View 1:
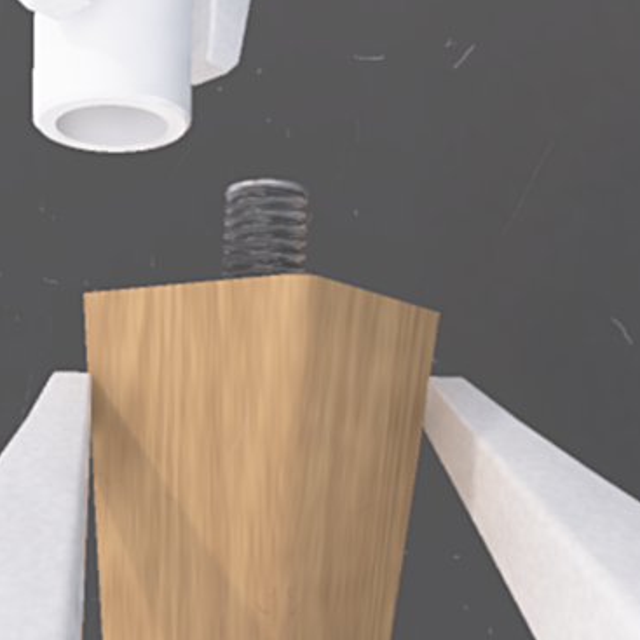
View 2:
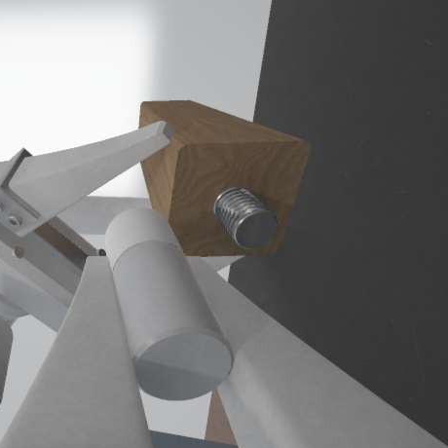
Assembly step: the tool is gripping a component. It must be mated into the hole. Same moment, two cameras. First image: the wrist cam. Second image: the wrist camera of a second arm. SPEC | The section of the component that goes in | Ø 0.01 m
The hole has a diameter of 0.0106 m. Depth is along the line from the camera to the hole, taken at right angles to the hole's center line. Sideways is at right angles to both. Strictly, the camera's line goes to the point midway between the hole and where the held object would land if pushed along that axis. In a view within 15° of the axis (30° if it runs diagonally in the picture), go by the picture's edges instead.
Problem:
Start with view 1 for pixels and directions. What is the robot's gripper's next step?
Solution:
Swing the component's rear end 2 deg right, pivoting on its tip. Move the component 1.61 cm left and 2.07 cm to the near side. Then guide it straight in.
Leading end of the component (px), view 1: (266, 190)
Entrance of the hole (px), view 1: (112, 127)
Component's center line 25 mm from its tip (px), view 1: (256, 400)
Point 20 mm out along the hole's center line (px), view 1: (109, 341)
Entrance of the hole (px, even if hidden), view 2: (137, 236)
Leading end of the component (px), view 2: (256, 231)
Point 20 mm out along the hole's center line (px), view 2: (125, 200)
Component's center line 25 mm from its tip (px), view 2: (216, 185)
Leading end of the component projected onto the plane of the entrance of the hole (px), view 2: (257, 231)
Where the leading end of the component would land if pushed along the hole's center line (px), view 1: (266, 187)
